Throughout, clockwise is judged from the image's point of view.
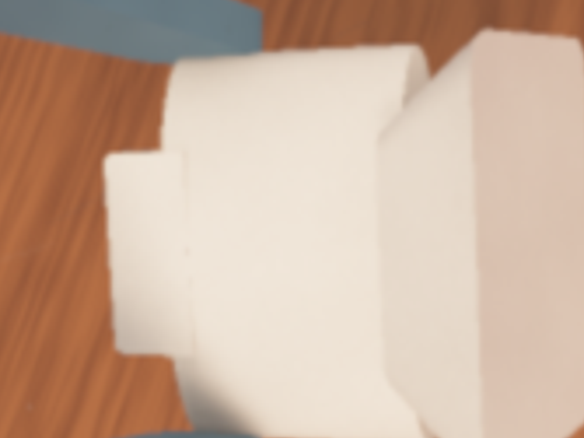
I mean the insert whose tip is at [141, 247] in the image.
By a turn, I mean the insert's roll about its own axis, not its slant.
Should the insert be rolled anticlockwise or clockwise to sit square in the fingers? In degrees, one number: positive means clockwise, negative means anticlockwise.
+6

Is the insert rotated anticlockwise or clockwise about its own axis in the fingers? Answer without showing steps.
anticlockwise
